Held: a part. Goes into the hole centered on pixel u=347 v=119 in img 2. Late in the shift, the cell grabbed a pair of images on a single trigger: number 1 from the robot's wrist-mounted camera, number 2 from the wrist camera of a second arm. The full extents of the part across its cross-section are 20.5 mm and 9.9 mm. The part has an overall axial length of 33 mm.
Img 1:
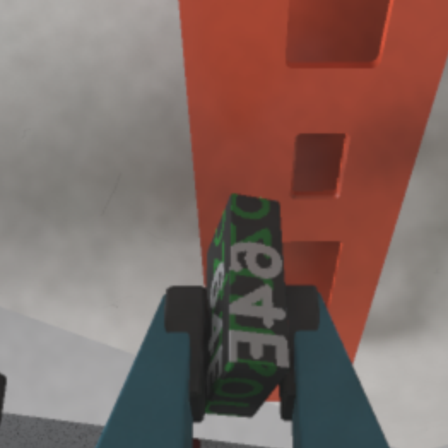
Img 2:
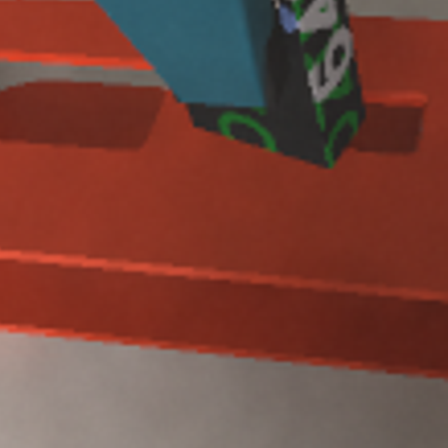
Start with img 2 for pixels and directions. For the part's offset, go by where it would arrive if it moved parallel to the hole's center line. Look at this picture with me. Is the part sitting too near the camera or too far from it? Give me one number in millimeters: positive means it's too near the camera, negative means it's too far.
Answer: +16 mm
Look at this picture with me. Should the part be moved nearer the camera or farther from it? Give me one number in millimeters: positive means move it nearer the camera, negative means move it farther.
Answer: -16 mm
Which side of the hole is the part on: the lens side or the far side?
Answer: the lens side
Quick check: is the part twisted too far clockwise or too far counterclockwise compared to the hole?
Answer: clockwise
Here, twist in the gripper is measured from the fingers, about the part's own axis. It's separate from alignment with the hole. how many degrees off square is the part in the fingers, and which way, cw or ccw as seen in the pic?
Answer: 16° cw
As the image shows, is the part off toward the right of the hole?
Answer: No
